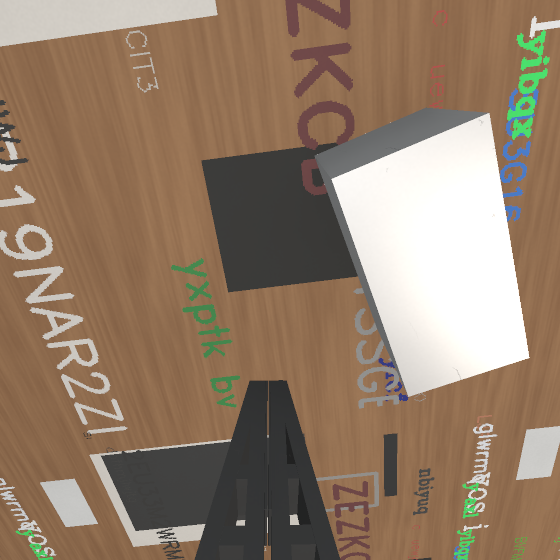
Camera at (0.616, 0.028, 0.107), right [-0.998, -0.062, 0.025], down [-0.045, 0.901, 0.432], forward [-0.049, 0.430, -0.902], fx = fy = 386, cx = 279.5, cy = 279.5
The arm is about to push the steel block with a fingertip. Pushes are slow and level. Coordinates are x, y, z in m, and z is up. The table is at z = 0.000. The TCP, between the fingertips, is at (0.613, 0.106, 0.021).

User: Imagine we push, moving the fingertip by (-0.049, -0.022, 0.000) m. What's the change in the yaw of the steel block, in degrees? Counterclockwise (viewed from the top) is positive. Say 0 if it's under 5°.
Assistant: 34

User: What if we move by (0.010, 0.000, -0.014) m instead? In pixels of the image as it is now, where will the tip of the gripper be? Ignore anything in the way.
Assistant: (235, 363)

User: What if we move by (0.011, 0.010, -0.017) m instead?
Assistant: (234, 383)
